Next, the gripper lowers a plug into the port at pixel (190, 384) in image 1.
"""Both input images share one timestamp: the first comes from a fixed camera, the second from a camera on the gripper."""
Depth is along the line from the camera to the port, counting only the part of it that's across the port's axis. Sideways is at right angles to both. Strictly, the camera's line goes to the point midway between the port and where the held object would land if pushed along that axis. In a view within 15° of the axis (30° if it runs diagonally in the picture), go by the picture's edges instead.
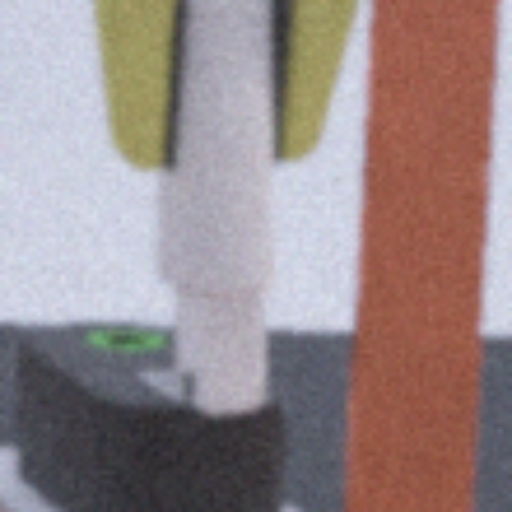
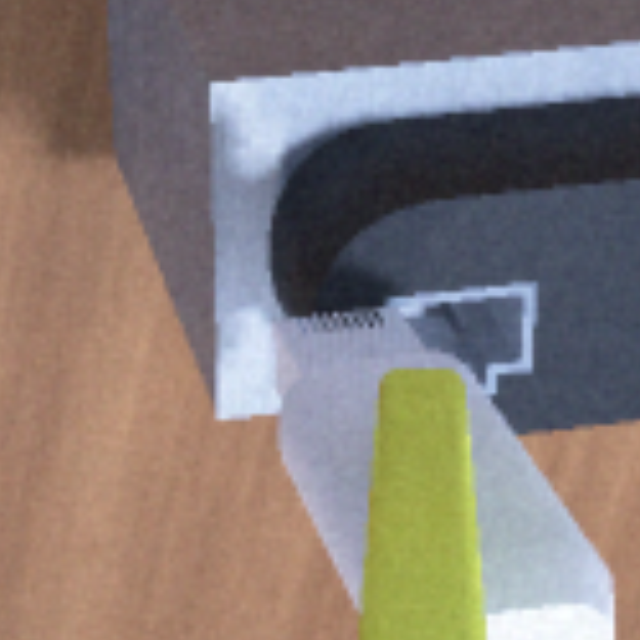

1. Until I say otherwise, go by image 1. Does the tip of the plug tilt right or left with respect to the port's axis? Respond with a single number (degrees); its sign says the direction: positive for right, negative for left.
3
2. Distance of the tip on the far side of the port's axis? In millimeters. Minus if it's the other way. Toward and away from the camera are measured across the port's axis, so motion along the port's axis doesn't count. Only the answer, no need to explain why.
-11.5
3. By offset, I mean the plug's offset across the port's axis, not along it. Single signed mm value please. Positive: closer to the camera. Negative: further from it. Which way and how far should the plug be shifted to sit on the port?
-11.5
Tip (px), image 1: (216, 402)
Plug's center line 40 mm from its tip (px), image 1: (212, 82)
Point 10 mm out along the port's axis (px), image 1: (193, 307)
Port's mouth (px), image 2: (459, 334)
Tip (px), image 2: (334, 345)
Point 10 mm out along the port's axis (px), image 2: (490, 386)
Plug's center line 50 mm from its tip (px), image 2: (498, 622)
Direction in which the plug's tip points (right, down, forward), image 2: [-0.21, -0.49, 0.85]
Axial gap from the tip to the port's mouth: 0.4 mm
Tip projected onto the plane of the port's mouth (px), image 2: (333, 343)
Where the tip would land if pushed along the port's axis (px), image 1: (216, 405)
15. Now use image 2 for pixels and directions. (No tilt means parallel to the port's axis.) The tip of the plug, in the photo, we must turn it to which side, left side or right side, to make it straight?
right
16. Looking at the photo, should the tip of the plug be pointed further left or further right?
It should be pointed further right.
